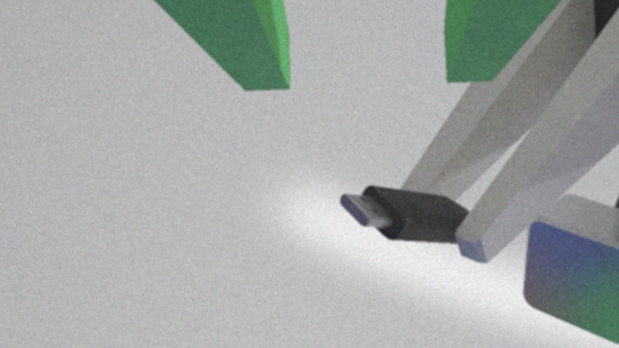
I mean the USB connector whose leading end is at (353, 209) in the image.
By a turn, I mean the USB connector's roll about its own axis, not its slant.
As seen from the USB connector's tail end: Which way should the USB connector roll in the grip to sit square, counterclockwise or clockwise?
Clockwise
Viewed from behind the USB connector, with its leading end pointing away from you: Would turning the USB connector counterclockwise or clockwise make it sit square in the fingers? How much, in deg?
Clockwise, 18.5°
